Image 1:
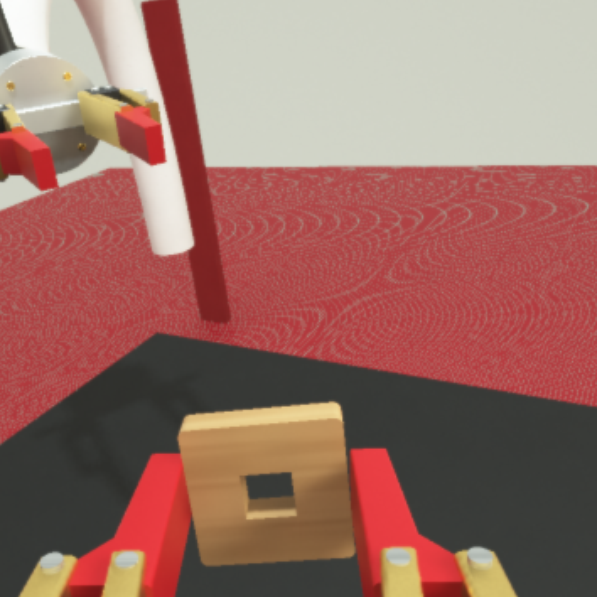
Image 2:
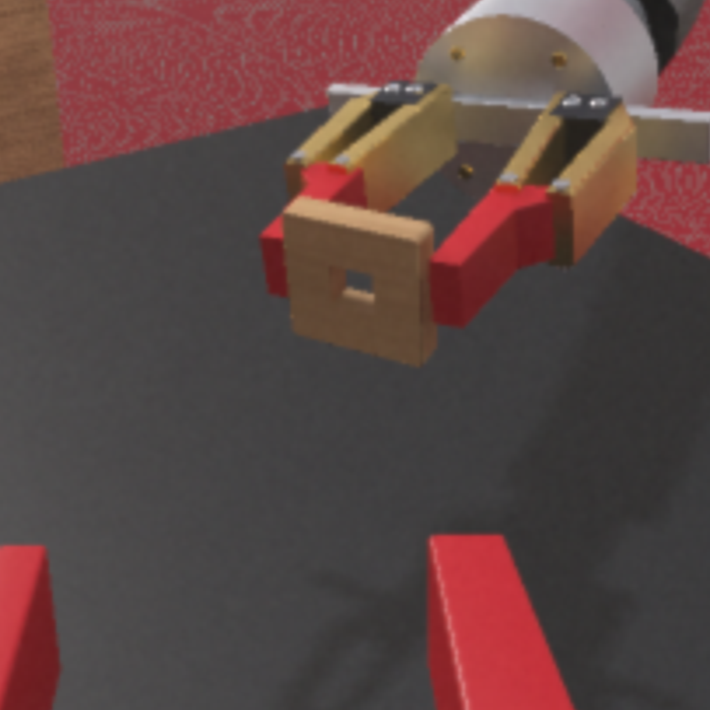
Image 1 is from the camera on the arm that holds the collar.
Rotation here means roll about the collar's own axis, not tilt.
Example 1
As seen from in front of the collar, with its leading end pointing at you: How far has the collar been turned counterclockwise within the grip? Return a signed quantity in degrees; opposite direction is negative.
-4
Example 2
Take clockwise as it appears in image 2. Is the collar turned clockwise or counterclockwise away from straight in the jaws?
clockwise
